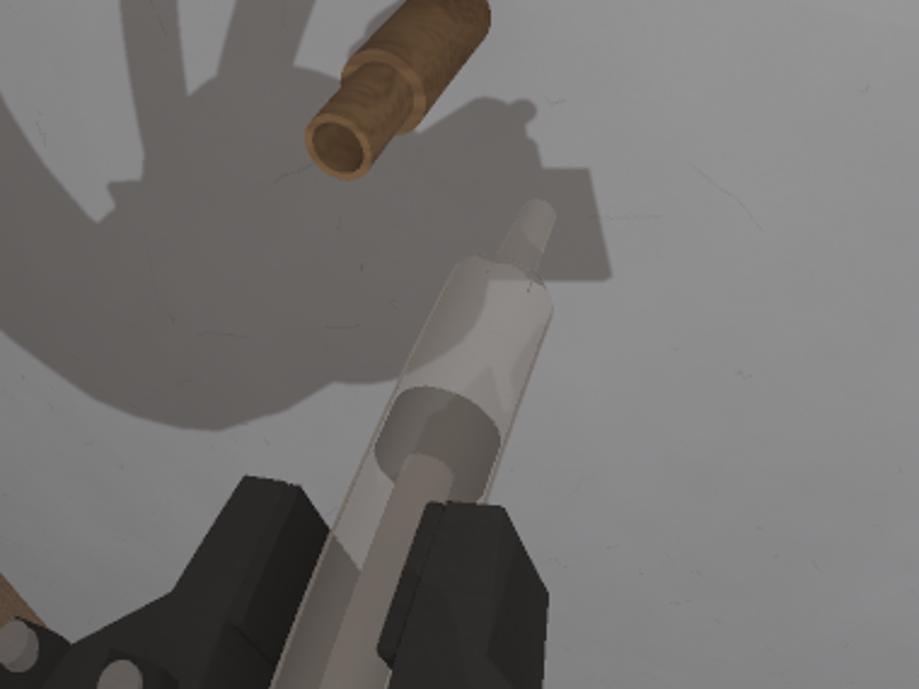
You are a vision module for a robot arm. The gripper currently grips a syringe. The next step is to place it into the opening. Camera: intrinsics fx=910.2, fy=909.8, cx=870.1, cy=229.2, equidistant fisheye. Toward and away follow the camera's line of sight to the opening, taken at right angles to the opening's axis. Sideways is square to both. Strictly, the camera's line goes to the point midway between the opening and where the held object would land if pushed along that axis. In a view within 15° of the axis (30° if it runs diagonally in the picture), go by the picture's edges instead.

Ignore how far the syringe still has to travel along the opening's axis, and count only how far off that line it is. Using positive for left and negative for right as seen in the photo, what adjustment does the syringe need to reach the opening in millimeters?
+28.5 mm

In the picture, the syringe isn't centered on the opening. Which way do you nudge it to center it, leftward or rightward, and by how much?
Leftward, 28.5 mm
